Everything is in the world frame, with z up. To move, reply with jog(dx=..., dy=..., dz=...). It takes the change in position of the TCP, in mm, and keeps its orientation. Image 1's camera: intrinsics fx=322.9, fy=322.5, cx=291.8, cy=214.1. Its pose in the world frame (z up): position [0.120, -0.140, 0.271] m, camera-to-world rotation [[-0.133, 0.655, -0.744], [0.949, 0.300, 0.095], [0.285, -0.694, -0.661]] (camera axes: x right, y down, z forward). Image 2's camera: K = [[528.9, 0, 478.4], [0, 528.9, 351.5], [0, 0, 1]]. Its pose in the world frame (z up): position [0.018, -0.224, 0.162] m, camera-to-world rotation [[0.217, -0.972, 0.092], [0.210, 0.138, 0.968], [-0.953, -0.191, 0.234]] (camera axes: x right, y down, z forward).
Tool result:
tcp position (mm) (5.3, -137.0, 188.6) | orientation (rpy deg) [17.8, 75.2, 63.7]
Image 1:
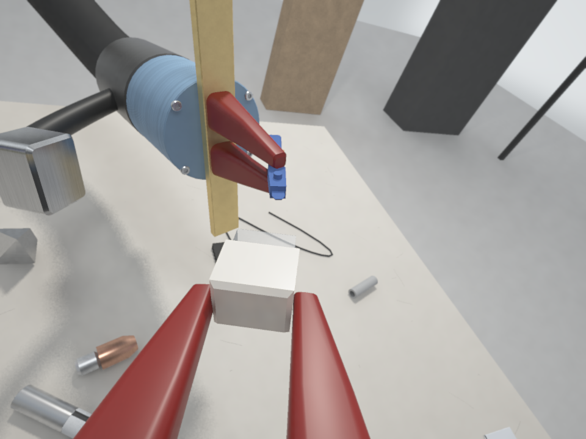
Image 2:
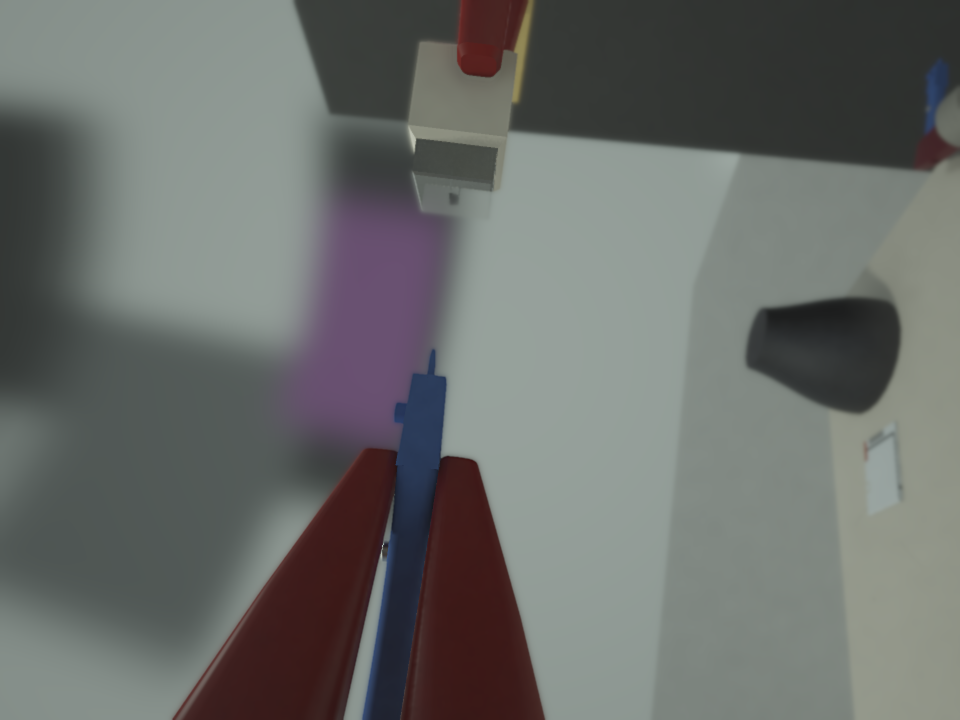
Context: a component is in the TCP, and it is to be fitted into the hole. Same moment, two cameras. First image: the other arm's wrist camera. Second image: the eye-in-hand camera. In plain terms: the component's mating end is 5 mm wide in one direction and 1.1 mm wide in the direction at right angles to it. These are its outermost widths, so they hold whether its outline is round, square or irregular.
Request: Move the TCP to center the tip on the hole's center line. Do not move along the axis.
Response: jog(dx=0.0, dy=0.0, dz=0.0)
